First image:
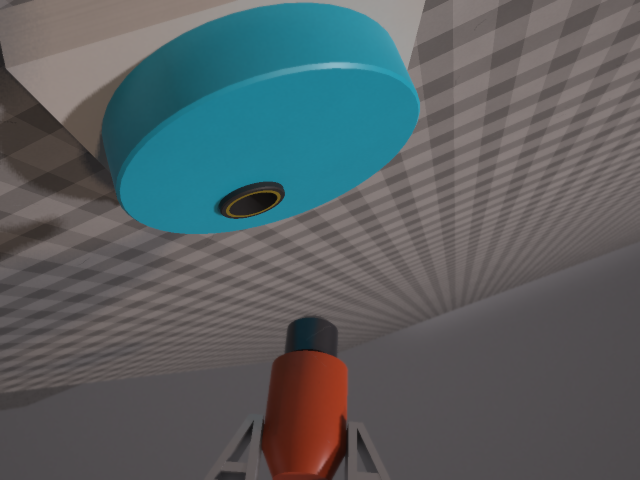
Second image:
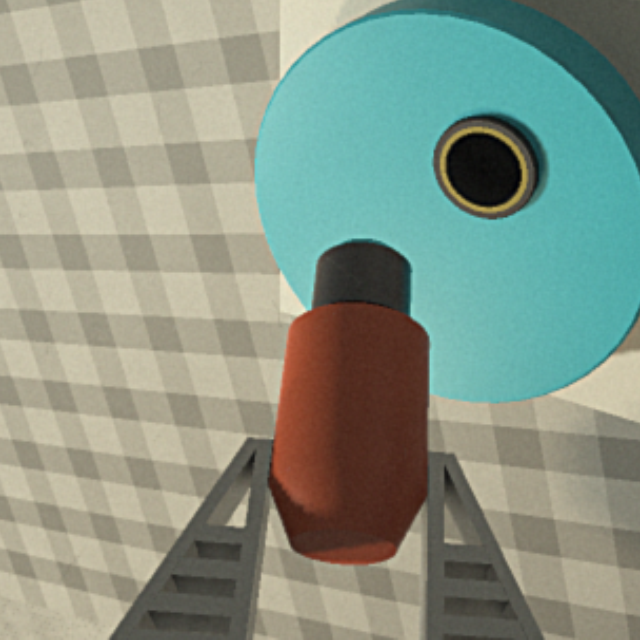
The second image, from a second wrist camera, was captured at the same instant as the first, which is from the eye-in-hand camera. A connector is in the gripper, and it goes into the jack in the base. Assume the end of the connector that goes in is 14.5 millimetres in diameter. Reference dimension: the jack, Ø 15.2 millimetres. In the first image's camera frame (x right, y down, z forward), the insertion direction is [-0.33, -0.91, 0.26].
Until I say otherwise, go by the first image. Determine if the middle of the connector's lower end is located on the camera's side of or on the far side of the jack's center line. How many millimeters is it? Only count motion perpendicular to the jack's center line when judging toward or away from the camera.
Far side, 0.7 mm
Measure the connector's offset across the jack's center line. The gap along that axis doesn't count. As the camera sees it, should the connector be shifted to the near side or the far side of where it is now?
the near side
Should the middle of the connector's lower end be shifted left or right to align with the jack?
Left
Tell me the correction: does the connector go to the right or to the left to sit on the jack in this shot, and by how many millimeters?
To the left, 5.3 millimeters
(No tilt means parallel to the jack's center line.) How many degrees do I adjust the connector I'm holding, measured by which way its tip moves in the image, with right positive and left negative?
-20°
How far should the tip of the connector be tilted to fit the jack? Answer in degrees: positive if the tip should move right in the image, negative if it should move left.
-20°
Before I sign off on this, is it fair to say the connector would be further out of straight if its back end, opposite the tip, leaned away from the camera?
No
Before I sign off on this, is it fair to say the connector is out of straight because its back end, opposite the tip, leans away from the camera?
No
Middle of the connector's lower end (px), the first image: (313, 325)
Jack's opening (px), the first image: (253, 204)
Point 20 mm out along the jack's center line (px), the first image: (273, 264)
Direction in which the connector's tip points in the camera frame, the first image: [0.06, -0.75, 0.66]
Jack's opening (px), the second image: (482, 170)
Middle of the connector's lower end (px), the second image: (365, 257)
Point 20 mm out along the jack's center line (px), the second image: (444, 214)
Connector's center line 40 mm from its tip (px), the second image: (344, 530)
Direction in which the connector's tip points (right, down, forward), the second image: [0.06, -0.75, 0.66]
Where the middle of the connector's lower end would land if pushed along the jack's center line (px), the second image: (456, 161)
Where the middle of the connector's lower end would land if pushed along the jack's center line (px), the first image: (270, 199)
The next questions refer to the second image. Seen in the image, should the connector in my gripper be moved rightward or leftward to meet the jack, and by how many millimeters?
Rightward, 5.2 mm
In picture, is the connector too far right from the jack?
No
